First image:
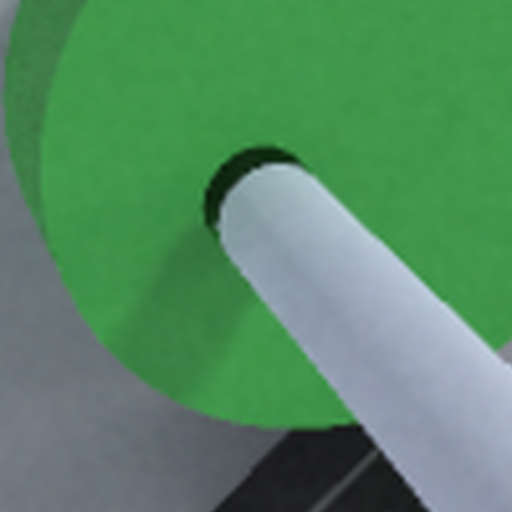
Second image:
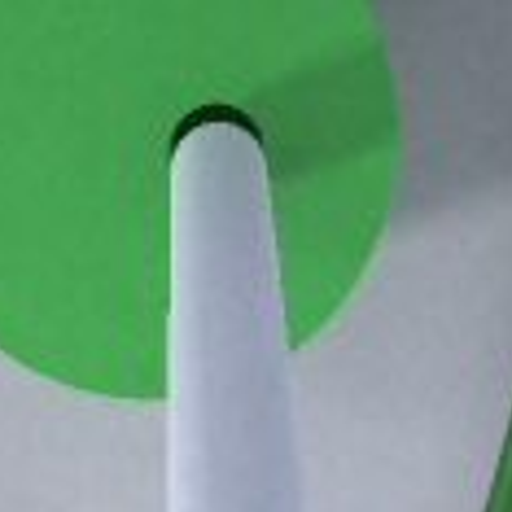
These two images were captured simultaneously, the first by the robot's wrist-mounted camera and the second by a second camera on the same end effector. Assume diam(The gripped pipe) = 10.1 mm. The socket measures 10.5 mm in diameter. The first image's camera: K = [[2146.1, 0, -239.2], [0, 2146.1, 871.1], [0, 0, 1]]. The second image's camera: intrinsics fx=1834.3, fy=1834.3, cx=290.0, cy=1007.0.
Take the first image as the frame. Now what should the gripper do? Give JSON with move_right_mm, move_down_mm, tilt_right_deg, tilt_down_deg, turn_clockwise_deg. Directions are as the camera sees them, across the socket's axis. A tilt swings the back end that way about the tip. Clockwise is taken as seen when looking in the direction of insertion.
{"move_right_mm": 0.0, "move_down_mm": -0.1, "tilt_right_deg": -1, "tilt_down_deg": 0, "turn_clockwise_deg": 0}
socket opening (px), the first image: (258, 202)
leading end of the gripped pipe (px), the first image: (272, 219)
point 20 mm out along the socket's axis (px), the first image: (306, 258)
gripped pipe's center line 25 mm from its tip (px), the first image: (341, 295)
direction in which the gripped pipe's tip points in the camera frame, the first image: [-0.02, -0.51, 0.86]
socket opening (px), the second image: (217, 156)
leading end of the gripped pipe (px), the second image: (219, 174)
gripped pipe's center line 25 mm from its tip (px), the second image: (223, 255)
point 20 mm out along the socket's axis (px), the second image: (222, 217)
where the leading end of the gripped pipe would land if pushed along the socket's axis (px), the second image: (217, 155)
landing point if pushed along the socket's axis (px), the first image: (258, 202)
